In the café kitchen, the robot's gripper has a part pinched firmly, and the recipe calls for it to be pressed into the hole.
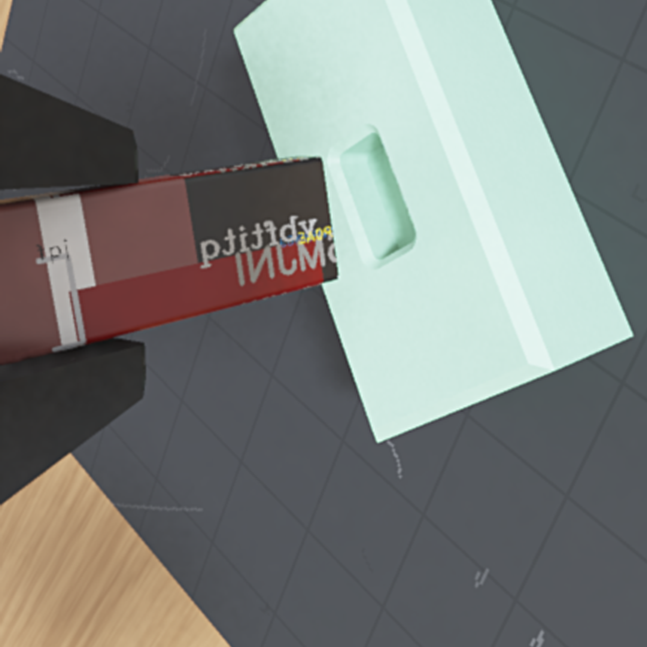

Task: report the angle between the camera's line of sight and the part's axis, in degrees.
67
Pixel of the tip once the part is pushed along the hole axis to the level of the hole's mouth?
x=375, y=211
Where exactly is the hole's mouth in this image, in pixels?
x=370, y=196
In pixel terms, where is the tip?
x=318, y=217
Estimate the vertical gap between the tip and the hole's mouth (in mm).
10
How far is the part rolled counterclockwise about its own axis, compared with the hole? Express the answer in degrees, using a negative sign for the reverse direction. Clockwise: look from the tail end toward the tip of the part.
-25
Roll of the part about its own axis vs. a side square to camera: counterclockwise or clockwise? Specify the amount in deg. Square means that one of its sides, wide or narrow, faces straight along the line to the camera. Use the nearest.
8 degrees clockwise
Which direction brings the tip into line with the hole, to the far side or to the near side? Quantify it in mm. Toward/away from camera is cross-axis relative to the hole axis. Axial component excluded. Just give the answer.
1 mm to the far side
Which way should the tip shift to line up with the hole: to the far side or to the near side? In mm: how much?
1 mm to the far side
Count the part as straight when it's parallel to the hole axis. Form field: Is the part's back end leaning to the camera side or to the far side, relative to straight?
The back end leans 20° to the far side.
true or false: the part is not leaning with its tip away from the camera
true
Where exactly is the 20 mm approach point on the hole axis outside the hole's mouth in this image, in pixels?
x=251, y=204
